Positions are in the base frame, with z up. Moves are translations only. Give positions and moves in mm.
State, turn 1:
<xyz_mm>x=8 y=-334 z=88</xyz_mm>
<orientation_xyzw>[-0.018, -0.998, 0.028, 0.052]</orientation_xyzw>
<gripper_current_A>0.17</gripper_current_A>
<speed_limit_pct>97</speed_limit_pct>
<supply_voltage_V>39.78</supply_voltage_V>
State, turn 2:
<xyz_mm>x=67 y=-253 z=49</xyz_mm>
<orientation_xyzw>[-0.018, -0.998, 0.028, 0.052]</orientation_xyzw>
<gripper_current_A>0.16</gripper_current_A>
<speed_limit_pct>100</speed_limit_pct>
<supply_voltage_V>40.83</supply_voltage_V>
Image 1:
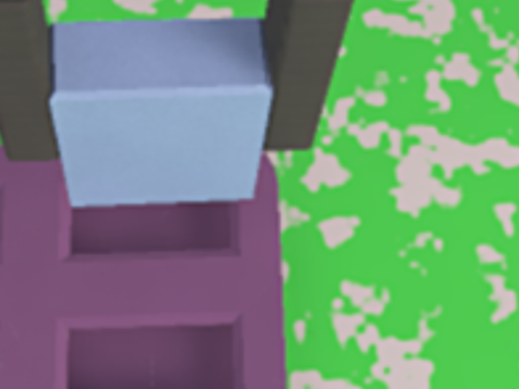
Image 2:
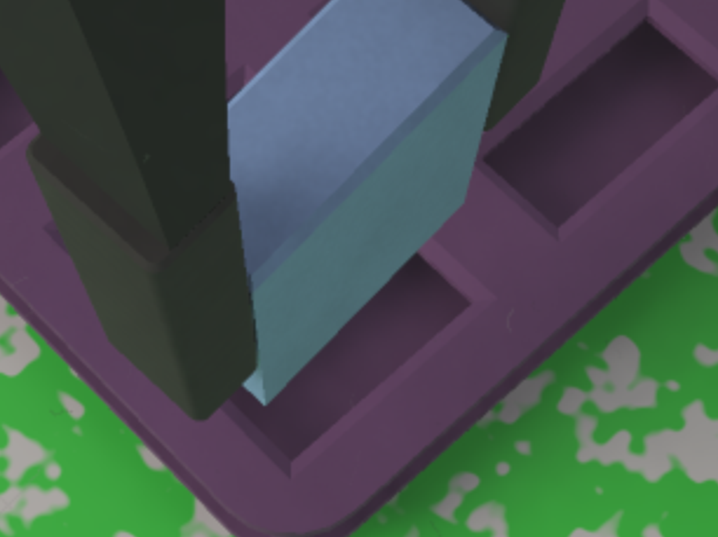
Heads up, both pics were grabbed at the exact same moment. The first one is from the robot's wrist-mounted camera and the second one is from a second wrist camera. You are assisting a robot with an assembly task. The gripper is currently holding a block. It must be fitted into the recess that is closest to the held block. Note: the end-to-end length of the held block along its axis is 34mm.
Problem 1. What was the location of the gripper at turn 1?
x=8 y=-334 z=88
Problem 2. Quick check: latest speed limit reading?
100%
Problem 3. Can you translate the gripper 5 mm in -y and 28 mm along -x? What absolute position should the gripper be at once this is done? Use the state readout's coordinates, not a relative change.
x=39 y=-258 z=49
